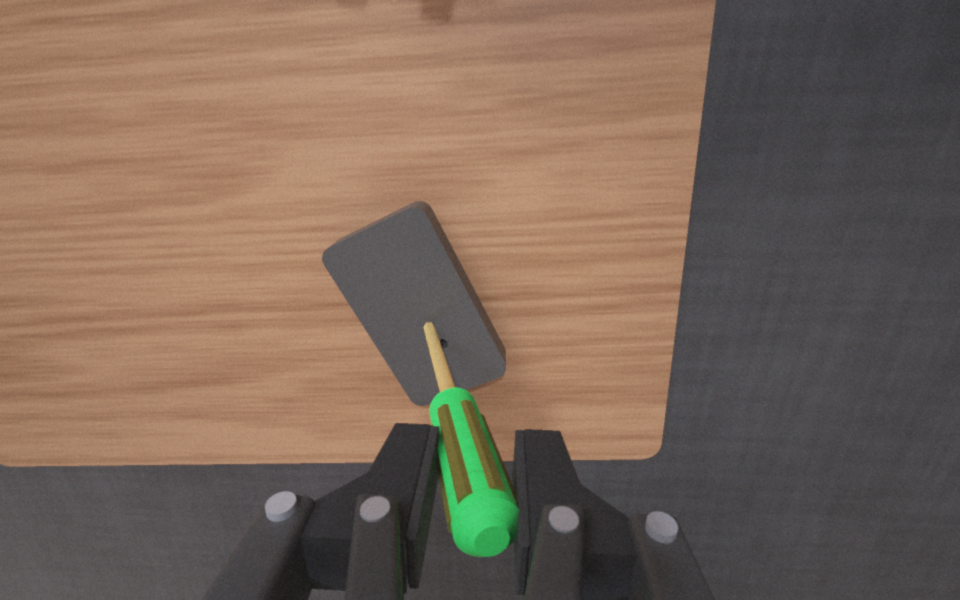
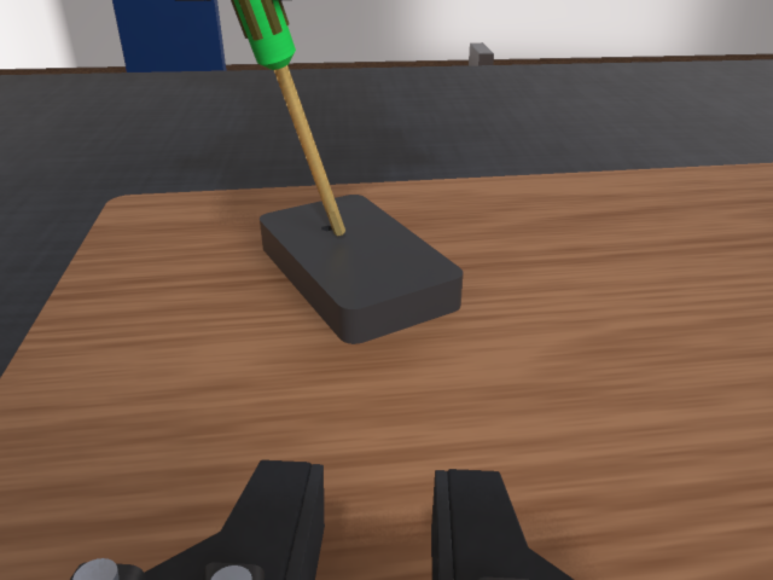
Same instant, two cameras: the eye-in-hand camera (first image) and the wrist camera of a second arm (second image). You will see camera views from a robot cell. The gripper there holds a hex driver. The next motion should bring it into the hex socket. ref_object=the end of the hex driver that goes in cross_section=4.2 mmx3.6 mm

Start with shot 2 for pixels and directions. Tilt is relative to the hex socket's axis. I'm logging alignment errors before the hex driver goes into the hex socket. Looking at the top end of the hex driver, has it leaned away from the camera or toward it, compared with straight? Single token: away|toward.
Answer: toward
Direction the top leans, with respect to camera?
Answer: Toward the camera.
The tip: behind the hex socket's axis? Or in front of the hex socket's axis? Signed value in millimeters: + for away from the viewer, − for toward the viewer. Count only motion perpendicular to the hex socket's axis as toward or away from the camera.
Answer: -8.6
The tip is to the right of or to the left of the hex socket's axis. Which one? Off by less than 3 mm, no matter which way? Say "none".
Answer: Right
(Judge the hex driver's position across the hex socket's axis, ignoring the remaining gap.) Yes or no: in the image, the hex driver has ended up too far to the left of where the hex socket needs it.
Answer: No
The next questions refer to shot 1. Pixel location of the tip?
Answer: [429, 326]
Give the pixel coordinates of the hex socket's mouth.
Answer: [442, 343]
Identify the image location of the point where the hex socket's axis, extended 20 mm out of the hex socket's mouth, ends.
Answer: [435, 371]
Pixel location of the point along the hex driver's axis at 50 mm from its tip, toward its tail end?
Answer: [446, 385]
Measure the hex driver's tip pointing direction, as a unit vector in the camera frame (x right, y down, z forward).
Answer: [-0.21, -0.27, 0.94]
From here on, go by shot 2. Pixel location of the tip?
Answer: [340, 232]
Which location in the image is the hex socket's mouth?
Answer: [327, 228]
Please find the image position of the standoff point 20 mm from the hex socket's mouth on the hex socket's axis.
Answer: [324, 175]
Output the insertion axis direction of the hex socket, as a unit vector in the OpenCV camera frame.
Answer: [0.00, 0.86, 0.51]
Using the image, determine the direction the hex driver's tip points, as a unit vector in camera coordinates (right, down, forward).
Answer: [0.24, 0.75, 0.61]
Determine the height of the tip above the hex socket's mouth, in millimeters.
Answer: 2.3 mm
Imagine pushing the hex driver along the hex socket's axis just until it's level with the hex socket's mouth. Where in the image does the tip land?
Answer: [340, 238]
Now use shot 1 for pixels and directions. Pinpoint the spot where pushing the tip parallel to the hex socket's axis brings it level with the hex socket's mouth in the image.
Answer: [429, 324]
